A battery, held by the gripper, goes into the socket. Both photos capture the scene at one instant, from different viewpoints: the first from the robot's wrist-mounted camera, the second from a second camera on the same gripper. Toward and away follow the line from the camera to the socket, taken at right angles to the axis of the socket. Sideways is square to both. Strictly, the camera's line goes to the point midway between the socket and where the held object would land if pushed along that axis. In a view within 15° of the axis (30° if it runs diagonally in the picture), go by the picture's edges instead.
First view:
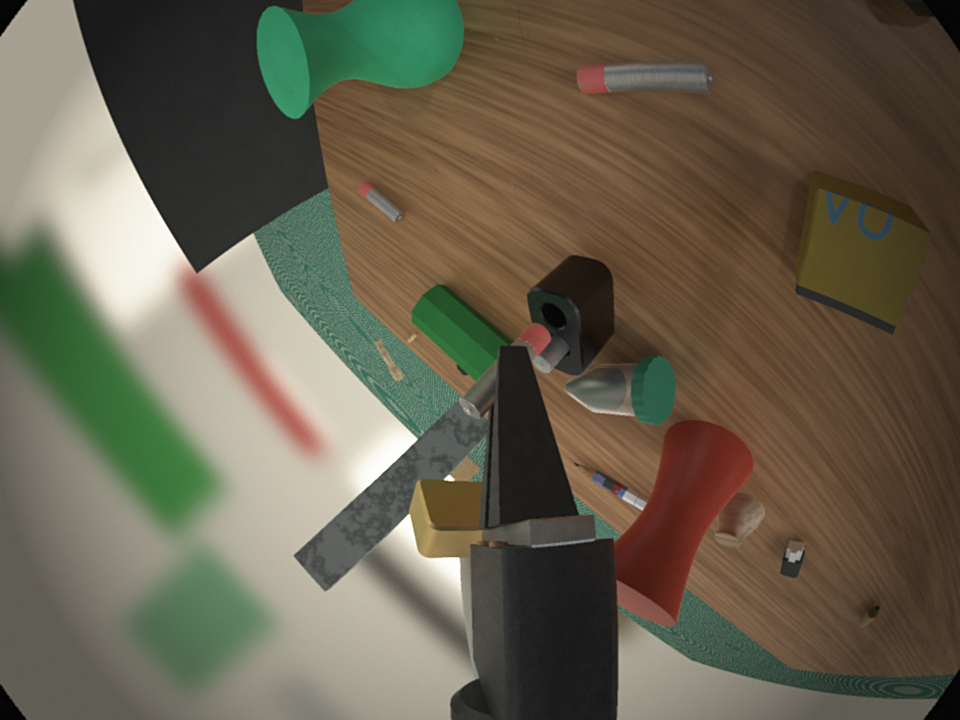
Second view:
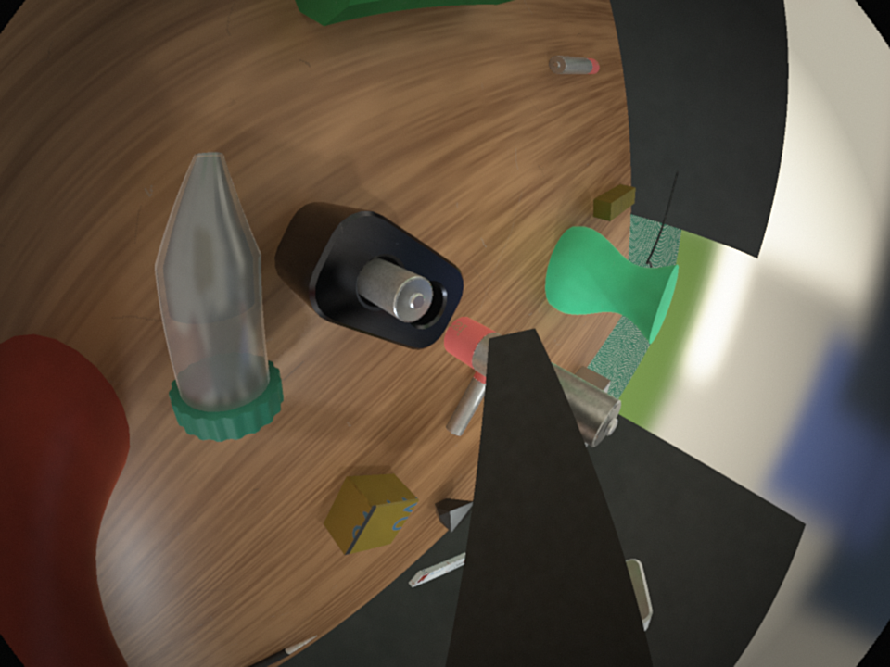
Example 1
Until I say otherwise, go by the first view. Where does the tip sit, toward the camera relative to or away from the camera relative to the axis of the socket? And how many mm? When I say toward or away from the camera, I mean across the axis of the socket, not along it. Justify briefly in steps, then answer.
The first view: tip at [540, 332], socket at [552, 316]
The second view: tip at [458, 334], socket at [427, 305]
Let g be the gap along the axis, d the offset away from the first view's camera, and s the offset downward in the first view
s ≈ 1.2 mm
In the first view it looks 8.2 mm out along the axis: 0.79 g + 0.62 d = 8.2
In the second view it looks 10.7 mm out along the axis: 0.71 g - 0.54 d - 0.44 s = 10.7
Solving: g = 13.1 mm, d = -3.5 mm
Answer: toward, 3.5 mm
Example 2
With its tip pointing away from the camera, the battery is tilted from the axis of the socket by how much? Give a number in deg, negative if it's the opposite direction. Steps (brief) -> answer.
If it were straight, the battery would be seen about 55° from end-on
It's seen about 56° from end-on
Its back end leans 56 - 55 = 1° away from the camera, so its tip points toward the camera
Answer: -1
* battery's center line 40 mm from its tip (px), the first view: [476, 401]
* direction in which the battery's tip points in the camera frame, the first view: [0.65, -0.65, 0.39]
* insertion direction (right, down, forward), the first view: [0.67, -0.62, 0.41]
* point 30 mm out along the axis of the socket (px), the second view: [511, 350]
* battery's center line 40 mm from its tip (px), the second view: [592, 415]
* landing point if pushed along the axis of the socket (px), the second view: [426, 316]
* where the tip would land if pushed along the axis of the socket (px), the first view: [558, 314]
